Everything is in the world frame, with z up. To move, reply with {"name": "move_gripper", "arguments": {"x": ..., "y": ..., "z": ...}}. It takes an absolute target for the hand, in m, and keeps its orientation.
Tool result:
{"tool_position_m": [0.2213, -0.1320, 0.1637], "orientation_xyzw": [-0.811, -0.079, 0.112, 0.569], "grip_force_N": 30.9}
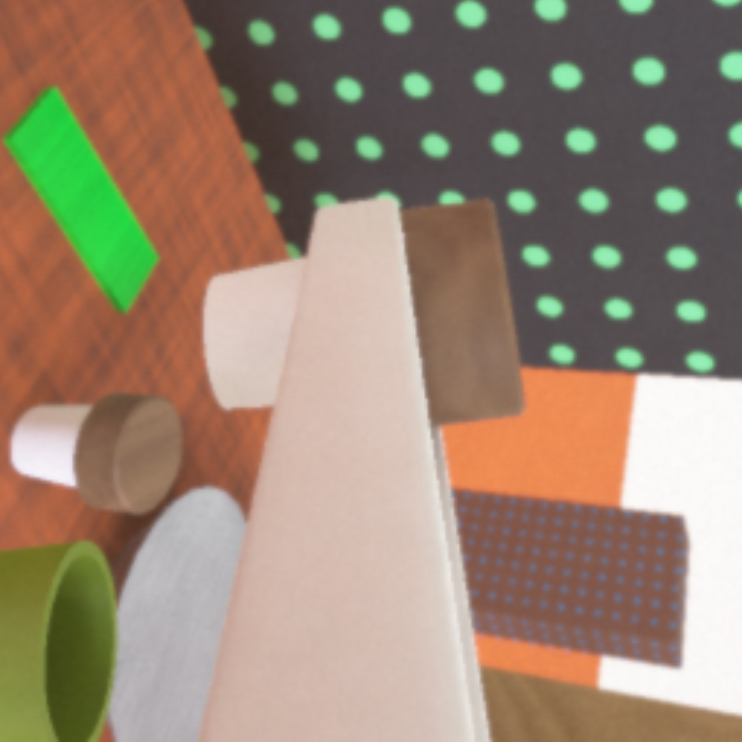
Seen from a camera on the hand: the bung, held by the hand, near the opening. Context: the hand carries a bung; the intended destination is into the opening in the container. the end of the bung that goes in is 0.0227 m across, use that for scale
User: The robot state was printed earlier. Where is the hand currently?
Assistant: [0.2213, -0.1320, 0.1637]
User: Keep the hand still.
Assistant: {"name": "move_gripper", "arguments": {"x": 0.2213, "y": -0.1320, "z": 0.1637}}
